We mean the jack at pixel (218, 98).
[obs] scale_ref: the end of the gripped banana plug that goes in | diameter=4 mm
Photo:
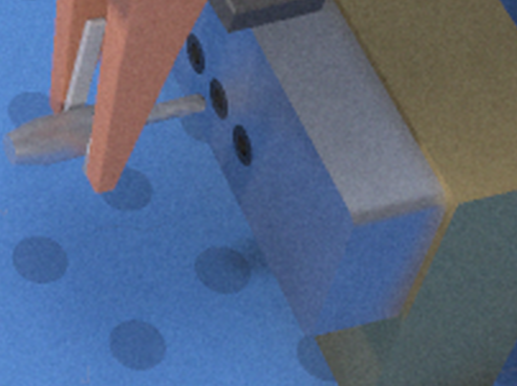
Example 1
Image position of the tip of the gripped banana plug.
(203, 101)
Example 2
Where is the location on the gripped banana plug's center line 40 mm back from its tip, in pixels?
(35, 143)
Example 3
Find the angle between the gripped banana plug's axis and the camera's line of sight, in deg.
65 degrees
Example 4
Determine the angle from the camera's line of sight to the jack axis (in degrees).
69 degrees
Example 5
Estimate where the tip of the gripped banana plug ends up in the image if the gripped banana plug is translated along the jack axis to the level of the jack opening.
(210, 99)
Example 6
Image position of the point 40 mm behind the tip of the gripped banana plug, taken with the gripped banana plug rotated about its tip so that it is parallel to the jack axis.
(30, 138)
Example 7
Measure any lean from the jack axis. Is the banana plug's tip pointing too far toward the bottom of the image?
No
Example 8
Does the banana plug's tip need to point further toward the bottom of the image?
Yes
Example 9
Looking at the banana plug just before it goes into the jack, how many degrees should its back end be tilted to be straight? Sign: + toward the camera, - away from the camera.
-3°
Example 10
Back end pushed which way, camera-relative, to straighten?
Away from the camera.
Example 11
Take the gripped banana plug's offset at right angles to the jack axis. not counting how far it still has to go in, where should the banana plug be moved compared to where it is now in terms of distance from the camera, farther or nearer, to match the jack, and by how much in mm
nearer, 5.0 mm
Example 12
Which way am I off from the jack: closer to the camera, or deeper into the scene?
Deeper into the scene.
